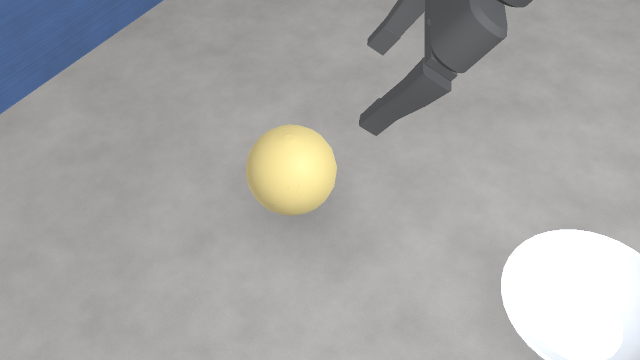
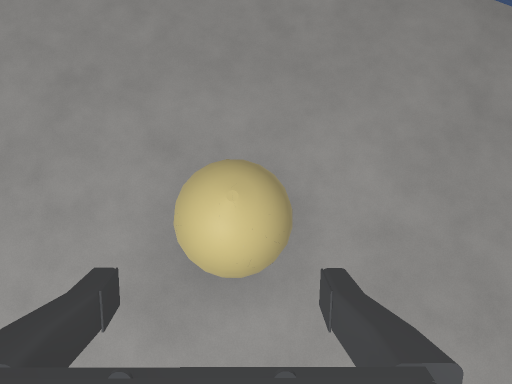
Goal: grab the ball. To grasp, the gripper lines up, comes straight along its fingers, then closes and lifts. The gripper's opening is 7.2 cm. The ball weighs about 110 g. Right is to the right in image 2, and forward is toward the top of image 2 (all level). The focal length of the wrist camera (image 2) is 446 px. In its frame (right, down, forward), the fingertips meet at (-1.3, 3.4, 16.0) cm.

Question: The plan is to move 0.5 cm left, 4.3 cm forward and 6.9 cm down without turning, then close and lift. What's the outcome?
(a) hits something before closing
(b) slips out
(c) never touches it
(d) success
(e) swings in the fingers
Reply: b

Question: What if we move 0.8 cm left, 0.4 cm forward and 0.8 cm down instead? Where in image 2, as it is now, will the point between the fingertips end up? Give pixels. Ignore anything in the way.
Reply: (199, 279)

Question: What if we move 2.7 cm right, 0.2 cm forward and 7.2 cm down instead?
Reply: (279, 308)

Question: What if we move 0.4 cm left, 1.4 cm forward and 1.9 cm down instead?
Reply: (212, 260)

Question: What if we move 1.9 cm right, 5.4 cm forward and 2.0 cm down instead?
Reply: (268, 174)

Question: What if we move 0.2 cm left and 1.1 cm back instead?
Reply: (213, 318)

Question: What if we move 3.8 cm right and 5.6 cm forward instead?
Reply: (317, 150)

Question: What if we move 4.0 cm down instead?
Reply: (224, 303)
